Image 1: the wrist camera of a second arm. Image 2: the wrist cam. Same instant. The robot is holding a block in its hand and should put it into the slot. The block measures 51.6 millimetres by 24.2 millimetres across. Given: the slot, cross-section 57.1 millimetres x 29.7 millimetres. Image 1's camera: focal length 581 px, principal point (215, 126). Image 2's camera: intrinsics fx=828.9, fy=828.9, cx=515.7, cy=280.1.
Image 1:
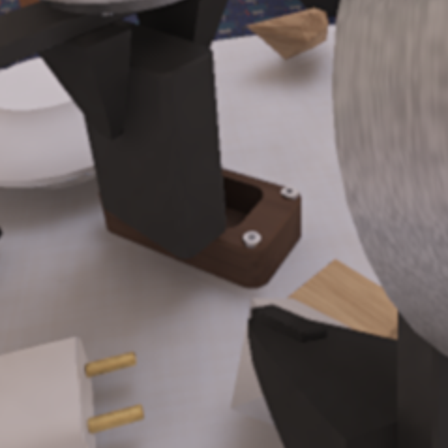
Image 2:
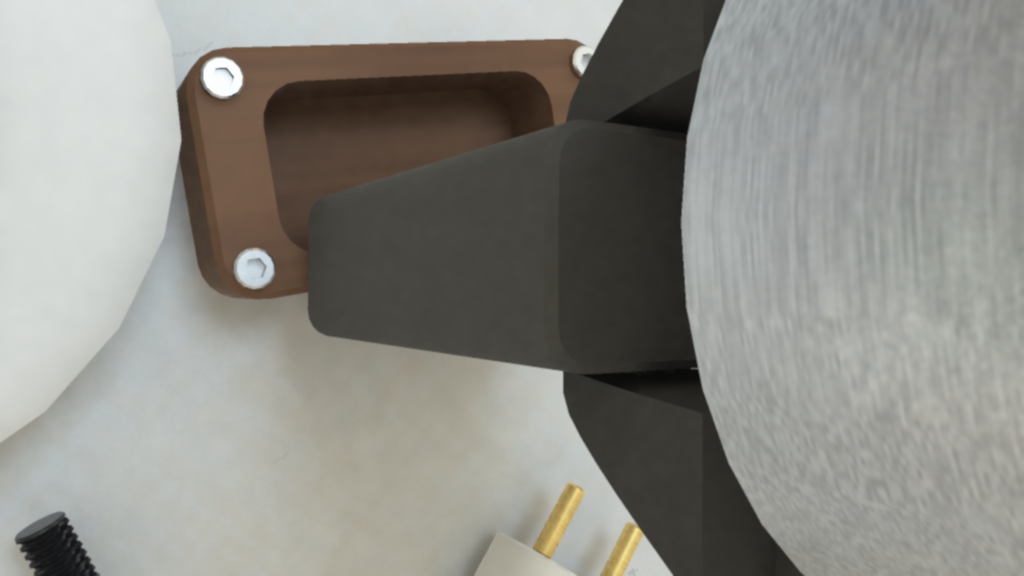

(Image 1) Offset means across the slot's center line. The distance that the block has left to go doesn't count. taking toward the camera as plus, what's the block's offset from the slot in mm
+15.2 mm
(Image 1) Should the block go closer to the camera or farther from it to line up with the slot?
Farther
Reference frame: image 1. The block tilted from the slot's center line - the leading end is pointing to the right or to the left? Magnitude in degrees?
1° left
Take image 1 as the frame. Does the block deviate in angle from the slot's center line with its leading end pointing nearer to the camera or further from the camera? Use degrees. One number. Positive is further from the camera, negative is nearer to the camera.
1
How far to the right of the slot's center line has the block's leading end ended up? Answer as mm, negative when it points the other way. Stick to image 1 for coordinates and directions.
-14.0
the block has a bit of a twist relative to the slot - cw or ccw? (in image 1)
cw
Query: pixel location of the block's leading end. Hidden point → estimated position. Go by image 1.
(162, 217)
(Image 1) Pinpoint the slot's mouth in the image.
(193, 191)
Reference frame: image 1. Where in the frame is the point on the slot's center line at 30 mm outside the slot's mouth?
(185, 130)
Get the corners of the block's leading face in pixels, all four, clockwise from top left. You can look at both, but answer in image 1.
(101, 206), (142, 180), (227, 229), (186, 262)
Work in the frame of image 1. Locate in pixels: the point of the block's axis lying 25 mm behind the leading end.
(154, 165)
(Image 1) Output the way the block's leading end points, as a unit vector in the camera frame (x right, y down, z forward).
[0.06, 0.85, 0.53]
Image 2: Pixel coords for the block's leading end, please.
(444, 268)
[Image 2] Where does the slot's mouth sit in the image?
(427, 156)
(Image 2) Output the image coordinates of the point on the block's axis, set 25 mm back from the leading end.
(514, 264)
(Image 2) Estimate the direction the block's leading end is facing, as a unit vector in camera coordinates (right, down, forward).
[-0.51, 0.01, 0.86]
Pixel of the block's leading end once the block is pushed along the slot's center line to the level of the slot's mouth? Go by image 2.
(442, 268)
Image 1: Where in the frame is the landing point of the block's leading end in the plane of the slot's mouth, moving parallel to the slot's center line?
(162, 219)
